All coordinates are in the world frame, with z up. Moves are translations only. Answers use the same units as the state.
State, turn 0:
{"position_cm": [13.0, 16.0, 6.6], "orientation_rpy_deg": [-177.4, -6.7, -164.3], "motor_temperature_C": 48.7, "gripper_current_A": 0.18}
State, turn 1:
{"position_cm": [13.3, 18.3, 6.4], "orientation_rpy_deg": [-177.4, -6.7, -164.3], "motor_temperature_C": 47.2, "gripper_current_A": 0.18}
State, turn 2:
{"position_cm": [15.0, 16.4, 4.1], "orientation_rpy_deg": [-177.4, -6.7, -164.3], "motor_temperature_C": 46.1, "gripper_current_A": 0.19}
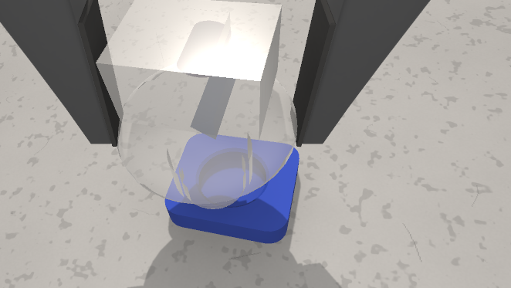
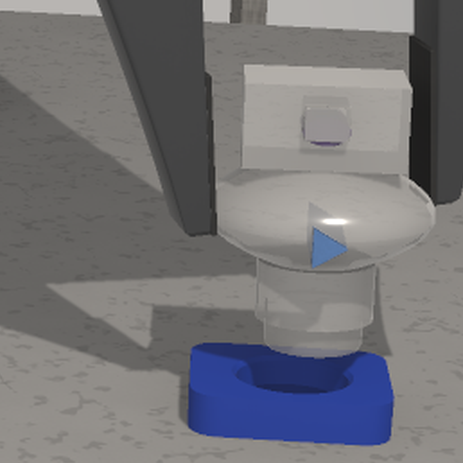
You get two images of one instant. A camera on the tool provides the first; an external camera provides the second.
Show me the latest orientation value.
[-177.4, -6.7, -164.3]

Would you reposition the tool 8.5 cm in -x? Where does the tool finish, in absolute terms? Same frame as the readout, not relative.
[6.5, 16.4, 4.1]

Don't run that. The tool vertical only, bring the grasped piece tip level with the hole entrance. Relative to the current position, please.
[0.0, 0.0, -0.4]

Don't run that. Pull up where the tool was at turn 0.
[13.0, 16.0, 6.6]
